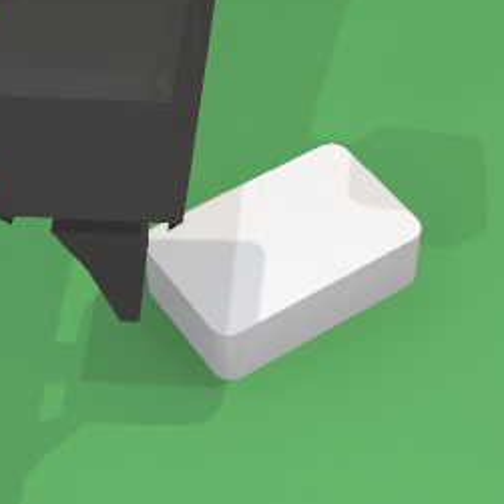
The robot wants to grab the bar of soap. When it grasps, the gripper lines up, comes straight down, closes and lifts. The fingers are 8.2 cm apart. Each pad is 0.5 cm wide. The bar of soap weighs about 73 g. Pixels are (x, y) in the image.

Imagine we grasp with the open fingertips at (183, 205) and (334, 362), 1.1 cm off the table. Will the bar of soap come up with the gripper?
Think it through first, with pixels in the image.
Way in: clear.
The fingers overlap it by 1.2 cm from their tips.
Width at the pads: 5.0 cm
Once gripped, the pads press on it head-on.
Weight: about 73 g
Center of mass: (282, 257), 1.2 cm horizontally from the middle of where it's gripped
The pads can hold that.
Answer: Yes.
